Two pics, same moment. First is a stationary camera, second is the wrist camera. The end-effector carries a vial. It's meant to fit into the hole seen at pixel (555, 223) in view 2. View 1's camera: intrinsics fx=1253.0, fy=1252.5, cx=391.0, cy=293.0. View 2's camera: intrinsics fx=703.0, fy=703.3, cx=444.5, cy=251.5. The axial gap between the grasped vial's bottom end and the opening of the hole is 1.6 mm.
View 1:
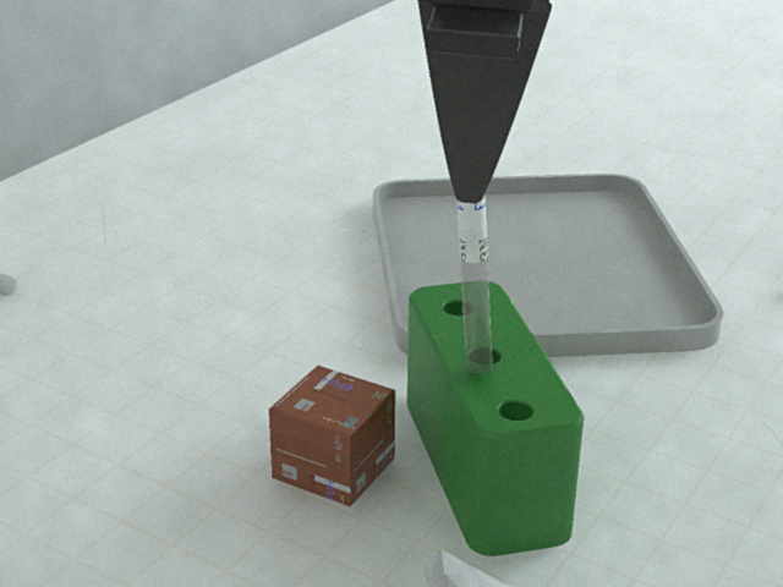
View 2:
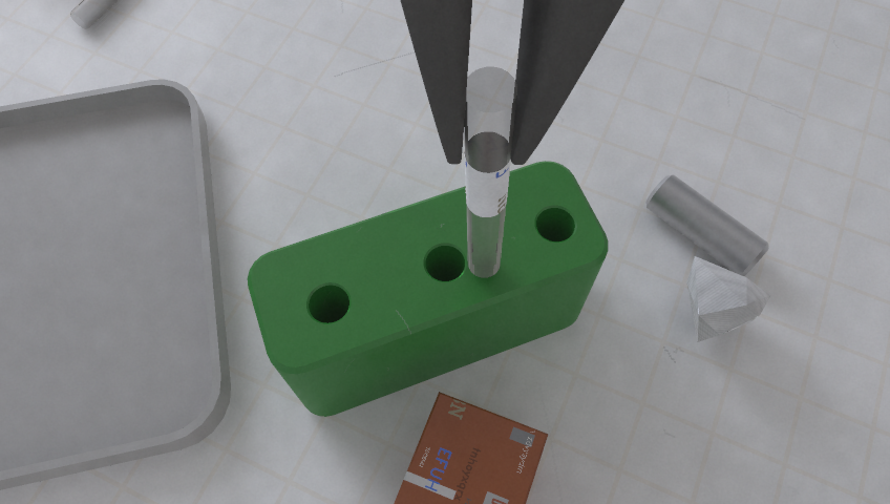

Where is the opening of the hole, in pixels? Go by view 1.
(515, 410)
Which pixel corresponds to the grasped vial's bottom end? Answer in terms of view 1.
(479, 367)
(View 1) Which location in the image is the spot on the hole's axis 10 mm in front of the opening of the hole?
(517, 382)
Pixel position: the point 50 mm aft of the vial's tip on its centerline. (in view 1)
(472, 224)
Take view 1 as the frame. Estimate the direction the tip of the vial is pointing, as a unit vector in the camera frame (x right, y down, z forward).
[0.08, 0.89, 0.46]
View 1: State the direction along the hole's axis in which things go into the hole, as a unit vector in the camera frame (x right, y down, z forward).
[-0.01, 0.87, 0.50]
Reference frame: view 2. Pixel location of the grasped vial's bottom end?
(484, 263)
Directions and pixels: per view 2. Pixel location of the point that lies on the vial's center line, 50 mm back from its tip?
(487, 174)
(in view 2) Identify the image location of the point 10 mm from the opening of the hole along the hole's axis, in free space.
(561, 205)
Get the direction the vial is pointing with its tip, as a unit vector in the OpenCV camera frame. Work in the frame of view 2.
[0.04, 0.36, 0.93]
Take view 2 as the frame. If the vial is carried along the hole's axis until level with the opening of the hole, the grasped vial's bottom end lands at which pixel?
(483, 266)
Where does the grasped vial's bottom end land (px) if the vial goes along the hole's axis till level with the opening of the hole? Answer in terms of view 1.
(479, 371)
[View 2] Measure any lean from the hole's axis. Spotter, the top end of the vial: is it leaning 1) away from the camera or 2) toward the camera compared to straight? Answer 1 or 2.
2
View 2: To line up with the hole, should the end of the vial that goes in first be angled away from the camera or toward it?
toward
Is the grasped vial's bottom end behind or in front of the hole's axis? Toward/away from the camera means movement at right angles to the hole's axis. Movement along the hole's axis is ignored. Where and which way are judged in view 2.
in front
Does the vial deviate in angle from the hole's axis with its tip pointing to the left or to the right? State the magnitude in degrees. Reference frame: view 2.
right, 1 degree
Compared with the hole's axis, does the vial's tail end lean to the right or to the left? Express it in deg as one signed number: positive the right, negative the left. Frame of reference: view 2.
-1
